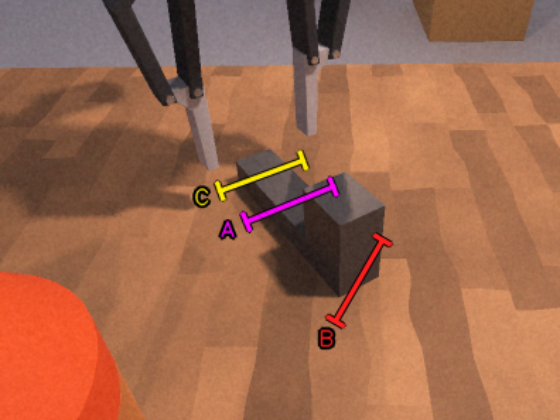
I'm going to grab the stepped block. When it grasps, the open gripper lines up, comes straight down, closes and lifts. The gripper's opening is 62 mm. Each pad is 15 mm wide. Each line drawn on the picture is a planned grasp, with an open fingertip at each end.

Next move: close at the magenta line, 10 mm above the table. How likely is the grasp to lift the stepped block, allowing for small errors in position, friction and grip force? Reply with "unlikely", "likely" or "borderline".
likely
